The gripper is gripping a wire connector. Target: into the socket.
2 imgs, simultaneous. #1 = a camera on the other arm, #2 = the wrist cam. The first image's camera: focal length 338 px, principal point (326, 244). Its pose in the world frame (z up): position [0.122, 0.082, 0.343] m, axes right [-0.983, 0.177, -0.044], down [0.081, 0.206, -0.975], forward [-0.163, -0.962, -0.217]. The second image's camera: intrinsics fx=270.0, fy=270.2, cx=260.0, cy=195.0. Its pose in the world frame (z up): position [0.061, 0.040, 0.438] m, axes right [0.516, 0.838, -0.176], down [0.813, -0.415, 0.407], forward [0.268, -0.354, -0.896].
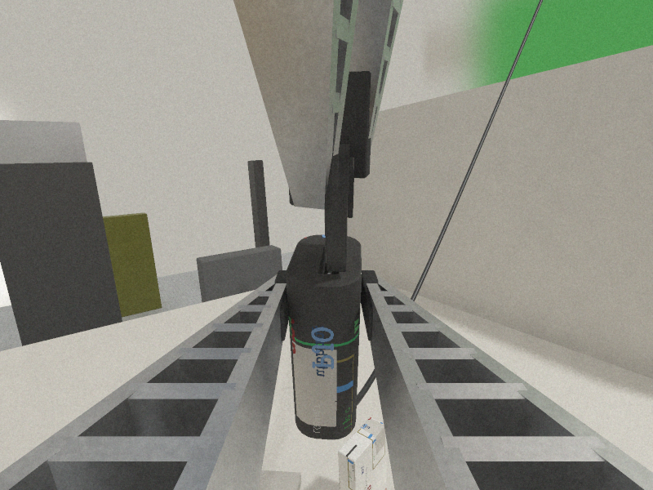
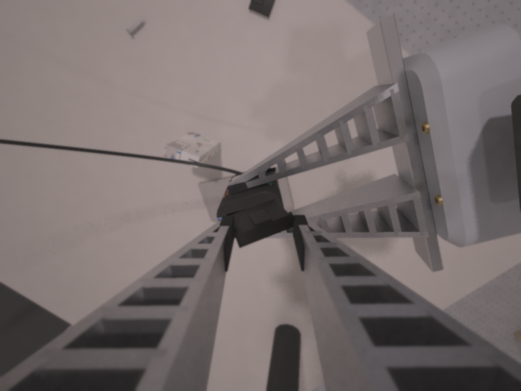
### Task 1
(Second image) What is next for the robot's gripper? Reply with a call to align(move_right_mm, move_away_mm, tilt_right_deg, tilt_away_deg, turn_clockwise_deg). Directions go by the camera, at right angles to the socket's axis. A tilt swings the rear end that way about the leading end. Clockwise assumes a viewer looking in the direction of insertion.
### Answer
align(-1.9, 3.1, -13, 6, 1)
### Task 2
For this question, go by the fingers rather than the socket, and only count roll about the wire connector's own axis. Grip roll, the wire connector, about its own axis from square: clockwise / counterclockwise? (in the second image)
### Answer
counterclockwise
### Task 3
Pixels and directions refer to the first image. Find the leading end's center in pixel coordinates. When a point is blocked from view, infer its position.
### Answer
(337, 245)
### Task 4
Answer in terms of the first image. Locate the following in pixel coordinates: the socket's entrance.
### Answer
(331, 255)
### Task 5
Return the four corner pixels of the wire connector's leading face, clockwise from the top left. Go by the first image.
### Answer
(330, 222), (347, 222), (346, 272), (326, 272)
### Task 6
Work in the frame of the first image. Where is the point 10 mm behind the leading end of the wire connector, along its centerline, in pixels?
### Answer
(337, 216)
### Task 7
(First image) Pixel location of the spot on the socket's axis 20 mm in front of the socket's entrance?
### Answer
(331, 192)
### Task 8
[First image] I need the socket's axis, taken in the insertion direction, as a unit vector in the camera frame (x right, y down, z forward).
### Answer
[0.01, 0.91, 0.40]
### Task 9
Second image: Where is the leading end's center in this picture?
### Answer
(253, 211)
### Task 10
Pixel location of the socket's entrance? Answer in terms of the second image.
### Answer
(249, 213)
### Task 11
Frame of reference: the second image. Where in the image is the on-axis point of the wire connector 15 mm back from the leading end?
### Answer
(260, 221)
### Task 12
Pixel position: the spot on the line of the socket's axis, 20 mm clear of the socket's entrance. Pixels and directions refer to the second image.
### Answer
(247, 230)
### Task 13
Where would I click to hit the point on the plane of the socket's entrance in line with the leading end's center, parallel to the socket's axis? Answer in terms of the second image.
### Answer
(253, 208)
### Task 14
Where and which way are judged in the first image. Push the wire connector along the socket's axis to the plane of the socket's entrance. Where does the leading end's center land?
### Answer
(337, 259)
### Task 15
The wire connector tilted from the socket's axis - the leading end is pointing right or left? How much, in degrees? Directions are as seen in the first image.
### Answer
0°
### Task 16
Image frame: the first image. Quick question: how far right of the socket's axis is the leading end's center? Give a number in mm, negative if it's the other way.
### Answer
1.9
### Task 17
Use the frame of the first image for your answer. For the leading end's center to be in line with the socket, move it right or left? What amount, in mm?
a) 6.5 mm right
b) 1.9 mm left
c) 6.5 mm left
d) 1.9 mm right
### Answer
b
